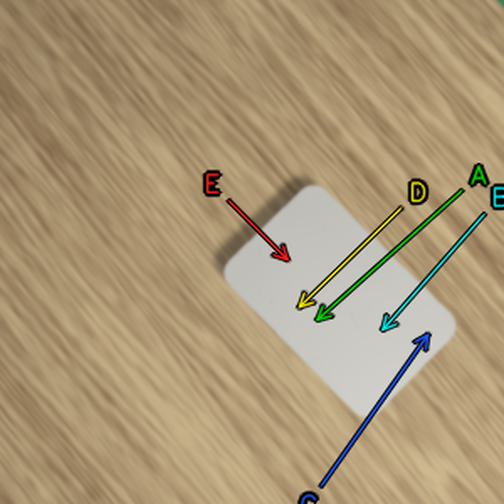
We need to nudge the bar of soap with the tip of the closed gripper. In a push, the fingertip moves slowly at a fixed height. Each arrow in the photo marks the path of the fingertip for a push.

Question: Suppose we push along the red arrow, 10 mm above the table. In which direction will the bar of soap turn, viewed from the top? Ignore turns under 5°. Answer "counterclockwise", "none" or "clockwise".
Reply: none
